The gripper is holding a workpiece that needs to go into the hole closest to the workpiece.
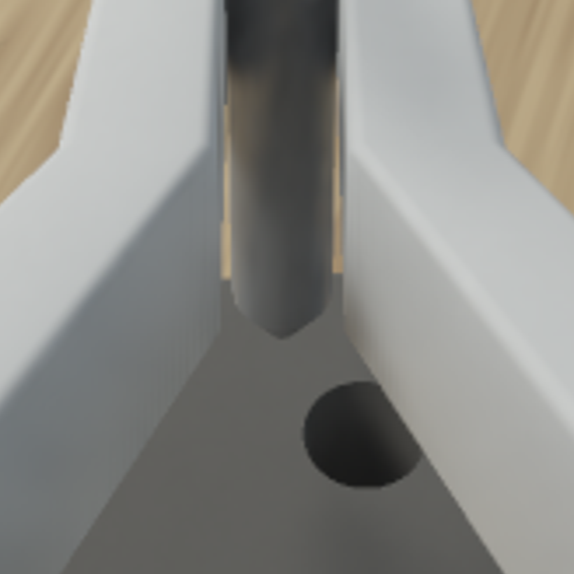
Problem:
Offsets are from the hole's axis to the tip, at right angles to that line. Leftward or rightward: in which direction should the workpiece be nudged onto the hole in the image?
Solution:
Rightward
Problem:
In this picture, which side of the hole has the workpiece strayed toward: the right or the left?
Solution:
It has strayed toward the left.
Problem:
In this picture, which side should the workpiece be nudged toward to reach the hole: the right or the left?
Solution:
It should be nudged toward the right.
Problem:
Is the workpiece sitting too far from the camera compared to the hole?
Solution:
Yes
